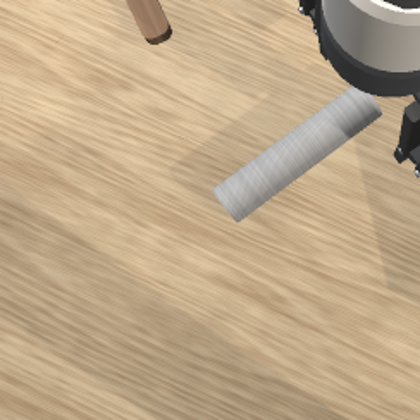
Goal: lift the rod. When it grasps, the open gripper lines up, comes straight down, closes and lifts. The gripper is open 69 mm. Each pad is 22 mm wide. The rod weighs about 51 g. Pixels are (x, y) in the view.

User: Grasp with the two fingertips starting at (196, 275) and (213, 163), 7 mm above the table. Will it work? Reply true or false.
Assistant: false
